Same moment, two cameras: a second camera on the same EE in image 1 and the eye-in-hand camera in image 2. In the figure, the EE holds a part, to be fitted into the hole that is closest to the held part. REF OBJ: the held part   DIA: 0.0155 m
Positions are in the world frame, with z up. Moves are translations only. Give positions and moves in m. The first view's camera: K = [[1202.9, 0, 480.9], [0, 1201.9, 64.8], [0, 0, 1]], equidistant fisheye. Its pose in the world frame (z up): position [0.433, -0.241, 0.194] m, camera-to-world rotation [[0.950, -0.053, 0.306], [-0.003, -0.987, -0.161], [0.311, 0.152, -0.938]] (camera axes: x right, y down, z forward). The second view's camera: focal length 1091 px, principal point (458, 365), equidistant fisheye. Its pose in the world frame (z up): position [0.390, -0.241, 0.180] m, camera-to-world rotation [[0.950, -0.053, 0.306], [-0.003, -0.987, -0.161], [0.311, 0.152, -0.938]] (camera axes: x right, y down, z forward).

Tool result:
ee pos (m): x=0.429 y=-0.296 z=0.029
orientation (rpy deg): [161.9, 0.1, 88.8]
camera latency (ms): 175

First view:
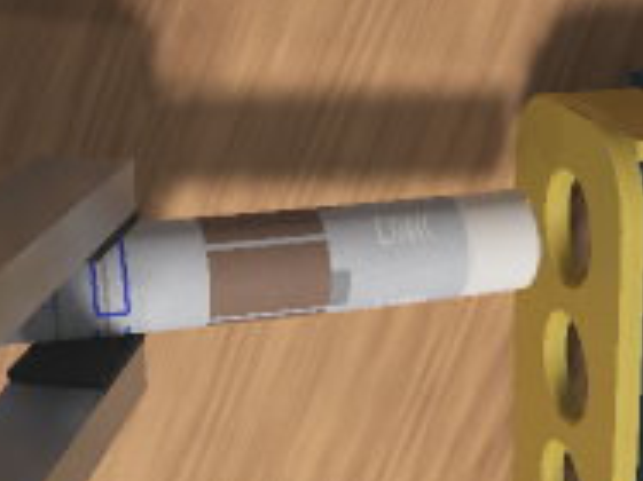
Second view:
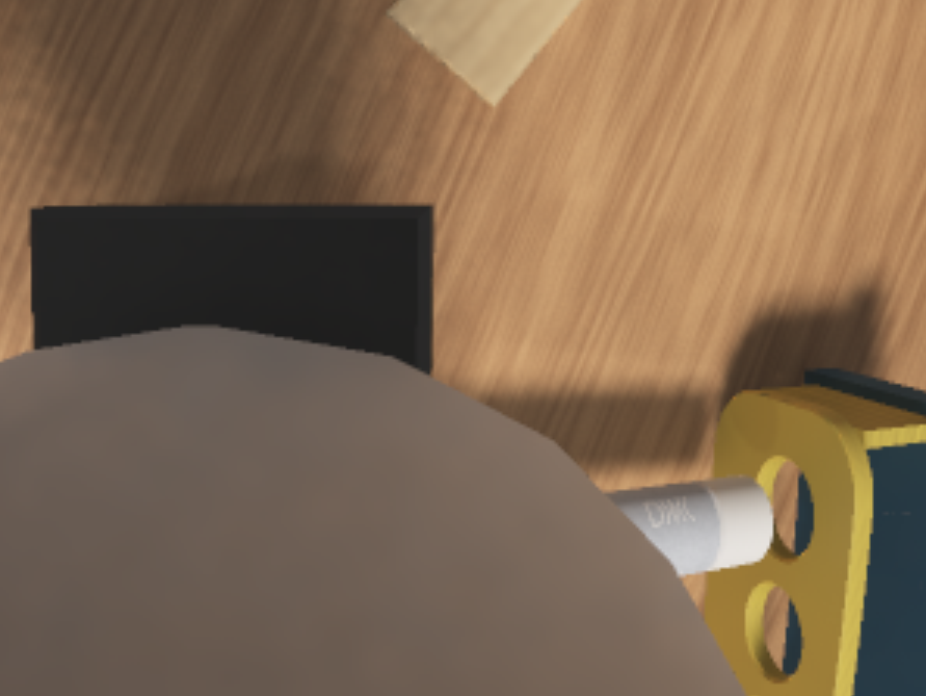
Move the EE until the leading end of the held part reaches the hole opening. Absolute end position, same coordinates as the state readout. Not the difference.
x=0.437 y=-0.296 z=0.027
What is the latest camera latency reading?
175 ms
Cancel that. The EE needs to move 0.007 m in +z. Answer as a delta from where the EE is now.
x=0.000 y=0.000 z=0.007
